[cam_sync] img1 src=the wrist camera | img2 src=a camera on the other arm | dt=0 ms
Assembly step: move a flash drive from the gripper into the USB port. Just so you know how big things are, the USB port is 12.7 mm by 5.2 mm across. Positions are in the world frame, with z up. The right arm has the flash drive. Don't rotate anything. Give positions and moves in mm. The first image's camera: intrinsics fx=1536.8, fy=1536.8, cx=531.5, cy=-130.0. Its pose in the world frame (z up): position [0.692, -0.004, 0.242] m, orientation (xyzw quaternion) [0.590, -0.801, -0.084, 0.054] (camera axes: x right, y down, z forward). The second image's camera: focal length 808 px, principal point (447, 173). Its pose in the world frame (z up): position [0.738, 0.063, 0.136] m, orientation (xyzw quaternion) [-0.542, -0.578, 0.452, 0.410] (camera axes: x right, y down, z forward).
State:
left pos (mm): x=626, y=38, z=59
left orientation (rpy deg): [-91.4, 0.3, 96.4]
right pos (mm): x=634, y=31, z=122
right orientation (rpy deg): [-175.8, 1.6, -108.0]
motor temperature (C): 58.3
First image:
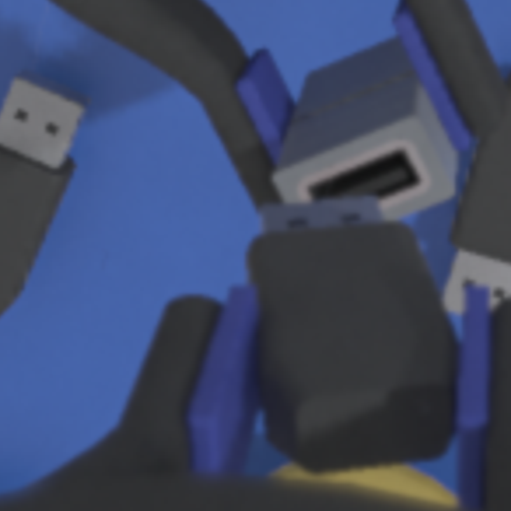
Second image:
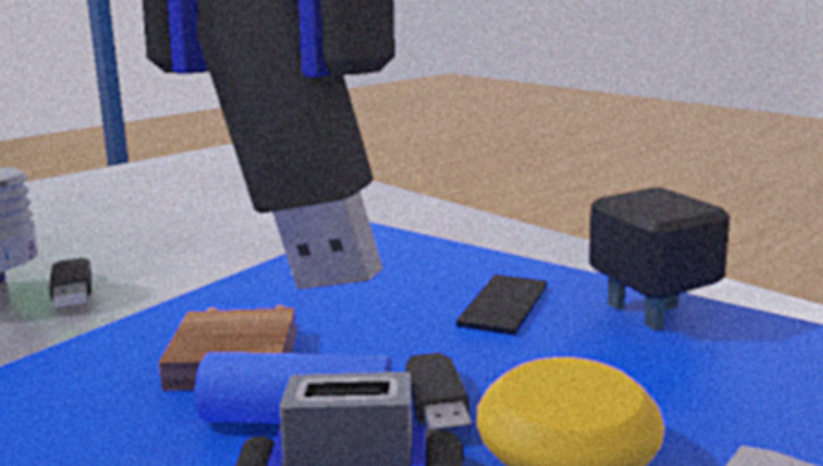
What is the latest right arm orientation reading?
[-175.8, 1.6, -108.0]
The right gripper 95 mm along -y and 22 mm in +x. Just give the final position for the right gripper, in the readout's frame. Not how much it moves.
x=656, y=-64, z=122
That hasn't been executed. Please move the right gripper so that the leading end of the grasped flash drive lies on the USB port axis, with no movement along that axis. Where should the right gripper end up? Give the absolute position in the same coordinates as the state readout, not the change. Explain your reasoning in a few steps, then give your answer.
Now at x=634, y=31, z=122
Move by x=-6, y=-1, z=0
x: 634 - 6 = 628
y: 31 - 1 = 30
z: 122 + 0 = 122
Answer: x=628, y=30, z=122
